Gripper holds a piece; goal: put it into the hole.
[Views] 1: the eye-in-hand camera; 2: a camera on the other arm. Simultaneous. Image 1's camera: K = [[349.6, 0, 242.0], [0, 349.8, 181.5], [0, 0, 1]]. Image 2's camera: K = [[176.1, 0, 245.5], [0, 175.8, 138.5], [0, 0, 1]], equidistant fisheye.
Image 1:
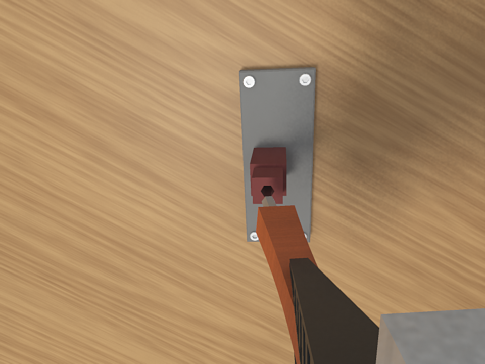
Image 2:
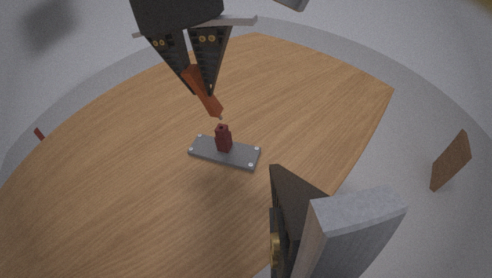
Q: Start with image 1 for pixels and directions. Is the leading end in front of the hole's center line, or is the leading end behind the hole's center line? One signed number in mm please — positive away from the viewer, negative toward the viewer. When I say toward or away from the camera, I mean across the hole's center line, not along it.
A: -3
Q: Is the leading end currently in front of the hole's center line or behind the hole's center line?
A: In front
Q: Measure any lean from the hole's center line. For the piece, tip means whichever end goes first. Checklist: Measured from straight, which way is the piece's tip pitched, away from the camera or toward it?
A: The tip is pitched 8.6° toward the camera.
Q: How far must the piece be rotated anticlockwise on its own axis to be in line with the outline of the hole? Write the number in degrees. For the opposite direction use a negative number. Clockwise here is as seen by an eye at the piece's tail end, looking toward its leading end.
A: 5.5
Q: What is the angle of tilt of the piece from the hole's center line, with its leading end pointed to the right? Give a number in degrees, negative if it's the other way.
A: -14.8
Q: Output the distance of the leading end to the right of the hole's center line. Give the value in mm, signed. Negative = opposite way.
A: 1
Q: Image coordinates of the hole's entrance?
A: (267, 191)
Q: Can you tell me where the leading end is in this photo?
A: (268, 200)
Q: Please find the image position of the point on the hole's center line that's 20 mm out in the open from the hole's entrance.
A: (265, 210)
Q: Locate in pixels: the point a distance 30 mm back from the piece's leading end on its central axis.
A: (286, 248)
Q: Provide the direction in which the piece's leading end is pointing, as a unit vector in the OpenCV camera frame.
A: [-0.15, -0.52, 0.84]
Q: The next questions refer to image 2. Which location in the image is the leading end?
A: (221, 118)
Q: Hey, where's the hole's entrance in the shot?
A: (221, 127)
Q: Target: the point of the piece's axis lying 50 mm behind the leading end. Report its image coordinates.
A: (203, 90)
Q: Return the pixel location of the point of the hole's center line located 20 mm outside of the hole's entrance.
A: (218, 116)
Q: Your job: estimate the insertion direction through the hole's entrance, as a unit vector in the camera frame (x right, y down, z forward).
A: [0.04, 0.66, 0.75]
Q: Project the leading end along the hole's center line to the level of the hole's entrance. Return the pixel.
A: (222, 128)
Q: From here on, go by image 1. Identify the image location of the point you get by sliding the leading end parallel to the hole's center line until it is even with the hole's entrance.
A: (269, 185)
